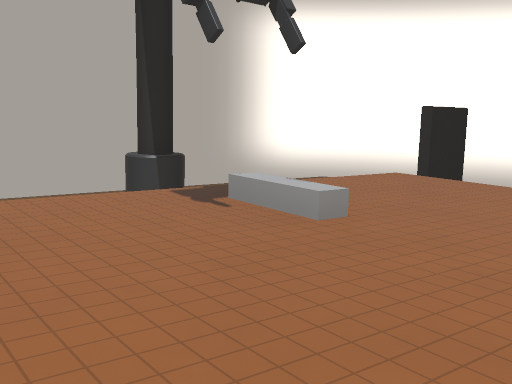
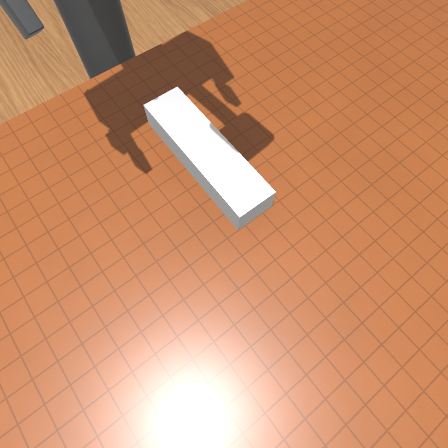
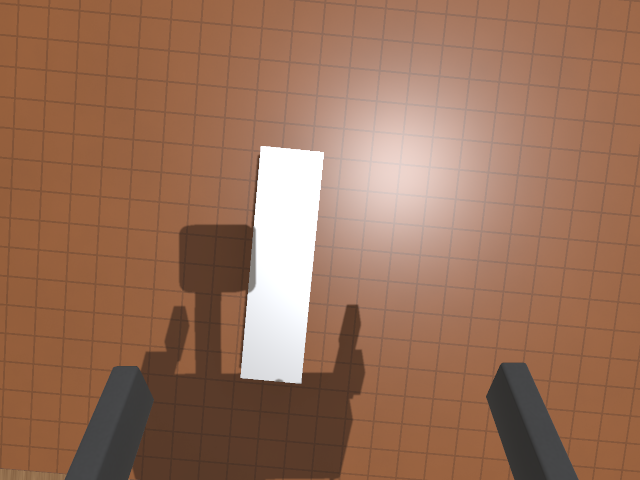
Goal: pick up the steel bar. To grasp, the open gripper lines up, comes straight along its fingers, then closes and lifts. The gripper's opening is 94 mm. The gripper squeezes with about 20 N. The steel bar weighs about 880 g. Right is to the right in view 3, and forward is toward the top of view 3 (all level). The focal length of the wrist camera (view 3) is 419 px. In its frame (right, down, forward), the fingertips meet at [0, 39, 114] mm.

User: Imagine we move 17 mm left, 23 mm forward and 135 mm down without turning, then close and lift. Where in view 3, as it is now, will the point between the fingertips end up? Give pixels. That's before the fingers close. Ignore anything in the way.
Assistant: [290, 250]

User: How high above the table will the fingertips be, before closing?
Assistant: 13 mm

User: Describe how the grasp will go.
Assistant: It's held firmly, and lifts cleanly.

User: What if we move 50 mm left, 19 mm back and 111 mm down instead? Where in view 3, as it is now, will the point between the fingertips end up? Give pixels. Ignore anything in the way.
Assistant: [226, 332]

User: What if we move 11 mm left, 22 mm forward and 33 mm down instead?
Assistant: [286, 281]
